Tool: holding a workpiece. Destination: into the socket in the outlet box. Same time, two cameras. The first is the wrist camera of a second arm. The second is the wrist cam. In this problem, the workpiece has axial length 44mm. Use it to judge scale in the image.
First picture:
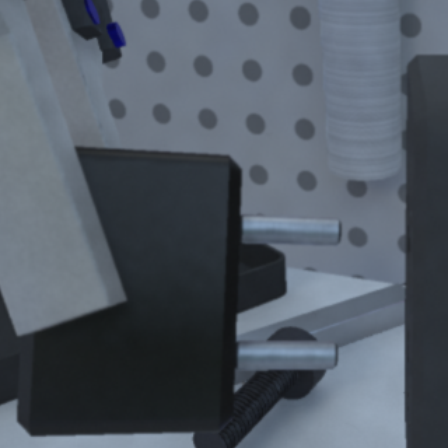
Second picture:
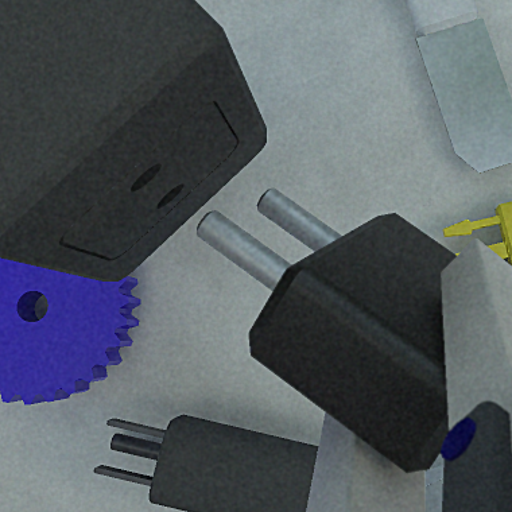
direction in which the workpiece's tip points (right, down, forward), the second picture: [-0.81, -0.55, 0.20]
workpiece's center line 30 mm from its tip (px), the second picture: (402, 328)
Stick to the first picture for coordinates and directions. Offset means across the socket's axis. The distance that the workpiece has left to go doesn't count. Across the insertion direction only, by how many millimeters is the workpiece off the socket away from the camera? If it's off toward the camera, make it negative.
-7 mm
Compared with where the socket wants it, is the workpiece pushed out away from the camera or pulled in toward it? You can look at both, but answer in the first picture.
Pulled in
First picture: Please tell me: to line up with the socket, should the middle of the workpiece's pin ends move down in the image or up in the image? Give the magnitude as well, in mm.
0 mm
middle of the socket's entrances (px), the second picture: (159, 187)
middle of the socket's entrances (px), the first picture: (408, 295)
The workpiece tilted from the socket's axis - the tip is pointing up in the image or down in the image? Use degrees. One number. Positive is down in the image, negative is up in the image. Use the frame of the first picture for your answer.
1
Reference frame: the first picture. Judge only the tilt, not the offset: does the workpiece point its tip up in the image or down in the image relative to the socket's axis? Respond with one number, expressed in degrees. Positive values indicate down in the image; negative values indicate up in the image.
1
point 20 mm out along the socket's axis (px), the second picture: (250, 283)
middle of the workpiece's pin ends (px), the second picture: (235, 208)
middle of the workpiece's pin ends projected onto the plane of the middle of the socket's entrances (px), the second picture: (184, 155)
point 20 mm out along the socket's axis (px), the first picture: (285, 296)
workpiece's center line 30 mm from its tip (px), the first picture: (134, 289)
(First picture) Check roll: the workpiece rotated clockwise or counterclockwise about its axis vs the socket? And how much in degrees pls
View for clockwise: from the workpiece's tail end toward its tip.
counterclockwise, 27°
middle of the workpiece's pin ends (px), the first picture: (338, 293)
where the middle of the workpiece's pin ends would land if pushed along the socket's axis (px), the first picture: (409, 292)
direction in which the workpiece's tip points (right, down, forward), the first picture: [0.97, 0.04, 0.25]
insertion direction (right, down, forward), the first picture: [1.00, 0.00, 0.05]
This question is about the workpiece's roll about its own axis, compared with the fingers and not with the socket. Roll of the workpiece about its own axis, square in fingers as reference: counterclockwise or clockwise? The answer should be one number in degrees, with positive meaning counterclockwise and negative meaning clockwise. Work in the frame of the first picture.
2
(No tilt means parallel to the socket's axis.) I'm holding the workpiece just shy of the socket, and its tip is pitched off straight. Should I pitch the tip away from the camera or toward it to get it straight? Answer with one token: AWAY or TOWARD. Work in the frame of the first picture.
TOWARD
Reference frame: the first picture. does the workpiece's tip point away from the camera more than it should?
yes
